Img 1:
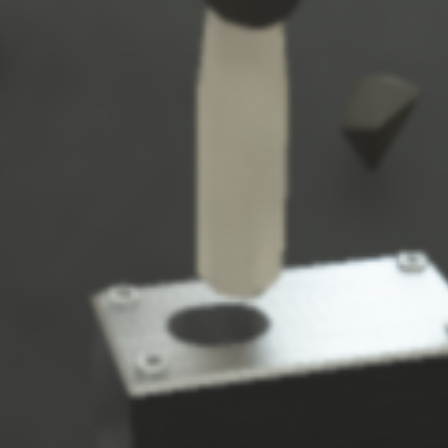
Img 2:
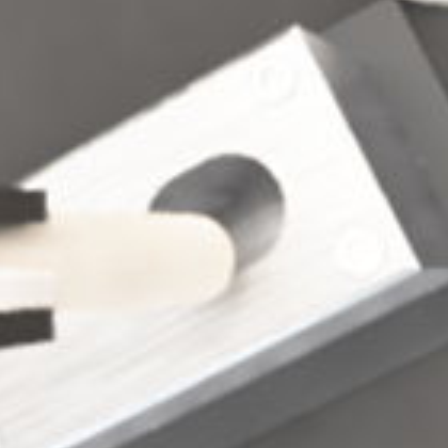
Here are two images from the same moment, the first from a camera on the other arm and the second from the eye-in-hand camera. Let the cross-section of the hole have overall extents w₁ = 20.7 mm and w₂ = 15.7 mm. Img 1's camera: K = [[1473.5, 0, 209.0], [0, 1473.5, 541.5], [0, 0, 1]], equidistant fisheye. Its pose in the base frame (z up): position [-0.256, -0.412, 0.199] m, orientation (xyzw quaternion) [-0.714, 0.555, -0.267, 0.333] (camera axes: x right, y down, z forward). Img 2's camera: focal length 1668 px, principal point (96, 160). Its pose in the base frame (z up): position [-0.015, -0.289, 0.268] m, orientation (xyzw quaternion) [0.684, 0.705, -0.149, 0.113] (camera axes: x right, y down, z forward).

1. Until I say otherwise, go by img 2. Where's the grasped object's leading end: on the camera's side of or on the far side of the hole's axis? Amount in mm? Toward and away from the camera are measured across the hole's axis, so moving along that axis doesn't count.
2.7 mm to the far side
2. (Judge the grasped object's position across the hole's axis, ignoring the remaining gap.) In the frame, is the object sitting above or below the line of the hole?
Below
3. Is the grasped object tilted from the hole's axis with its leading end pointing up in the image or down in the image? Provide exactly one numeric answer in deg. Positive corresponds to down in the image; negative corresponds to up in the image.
-1.1
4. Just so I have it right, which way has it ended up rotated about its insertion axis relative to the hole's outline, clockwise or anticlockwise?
Clockwise
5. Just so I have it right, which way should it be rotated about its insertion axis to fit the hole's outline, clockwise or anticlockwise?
Anticlockwise
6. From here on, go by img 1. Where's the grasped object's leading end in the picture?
(239, 290)
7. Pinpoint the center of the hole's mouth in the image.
(218, 324)
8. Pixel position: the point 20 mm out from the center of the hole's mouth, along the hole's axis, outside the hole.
(220, 232)
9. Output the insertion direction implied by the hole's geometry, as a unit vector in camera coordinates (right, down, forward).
[-0.01, 0.77, 0.64]
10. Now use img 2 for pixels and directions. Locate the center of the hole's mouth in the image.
(214, 218)
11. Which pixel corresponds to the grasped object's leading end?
(182, 257)
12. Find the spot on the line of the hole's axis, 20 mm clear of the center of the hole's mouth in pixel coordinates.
(166, 215)
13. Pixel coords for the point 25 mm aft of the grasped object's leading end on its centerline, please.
(118, 260)
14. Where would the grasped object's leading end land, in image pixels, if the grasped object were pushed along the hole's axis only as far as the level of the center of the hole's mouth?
(193, 257)
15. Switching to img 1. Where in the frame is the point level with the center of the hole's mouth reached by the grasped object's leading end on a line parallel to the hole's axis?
(238, 312)
